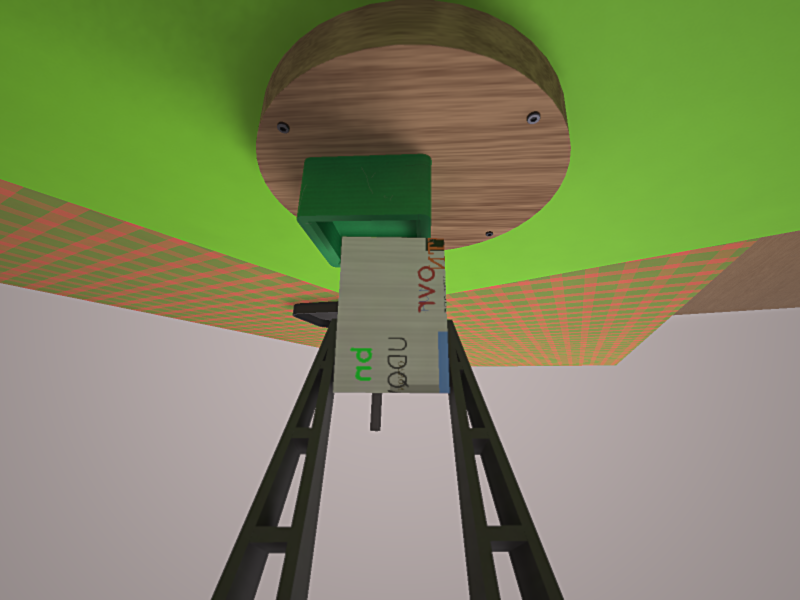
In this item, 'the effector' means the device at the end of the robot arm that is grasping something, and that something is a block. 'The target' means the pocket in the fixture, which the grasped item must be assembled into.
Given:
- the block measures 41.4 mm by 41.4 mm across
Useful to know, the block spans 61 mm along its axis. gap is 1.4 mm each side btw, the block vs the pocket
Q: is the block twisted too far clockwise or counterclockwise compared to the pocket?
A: clockwise
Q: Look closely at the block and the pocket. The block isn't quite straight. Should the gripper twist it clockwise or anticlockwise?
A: anticlockwise
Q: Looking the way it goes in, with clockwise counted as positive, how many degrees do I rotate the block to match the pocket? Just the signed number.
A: -6
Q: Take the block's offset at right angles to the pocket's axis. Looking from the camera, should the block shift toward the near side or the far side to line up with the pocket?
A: Far side
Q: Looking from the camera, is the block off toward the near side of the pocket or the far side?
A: Near side
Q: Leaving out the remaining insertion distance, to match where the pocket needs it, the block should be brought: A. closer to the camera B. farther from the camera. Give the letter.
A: B
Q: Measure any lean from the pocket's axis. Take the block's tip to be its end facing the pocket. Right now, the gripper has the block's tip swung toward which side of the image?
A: Left
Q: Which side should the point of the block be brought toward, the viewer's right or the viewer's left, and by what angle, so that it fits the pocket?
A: The viewer's right, 2°
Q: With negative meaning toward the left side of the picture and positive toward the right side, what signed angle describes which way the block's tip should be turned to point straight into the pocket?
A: +2°
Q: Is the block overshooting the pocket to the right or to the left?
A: right
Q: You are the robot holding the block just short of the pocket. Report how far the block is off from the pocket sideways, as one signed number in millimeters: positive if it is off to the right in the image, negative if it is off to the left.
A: +10.2 mm
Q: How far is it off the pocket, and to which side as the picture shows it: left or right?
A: 10.2 mm to the right
